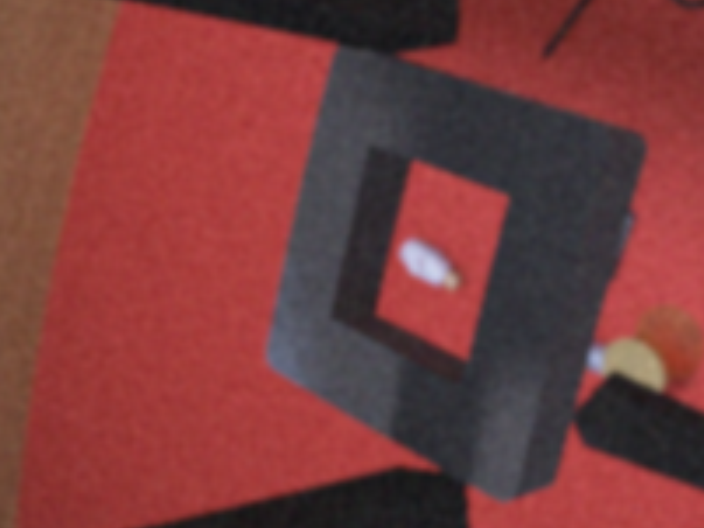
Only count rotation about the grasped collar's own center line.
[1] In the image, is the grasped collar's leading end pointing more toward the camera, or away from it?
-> away

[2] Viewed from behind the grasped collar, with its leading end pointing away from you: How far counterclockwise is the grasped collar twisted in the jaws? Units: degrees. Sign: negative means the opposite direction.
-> -19

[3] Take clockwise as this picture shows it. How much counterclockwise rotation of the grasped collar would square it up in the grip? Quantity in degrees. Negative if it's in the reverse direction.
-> 19
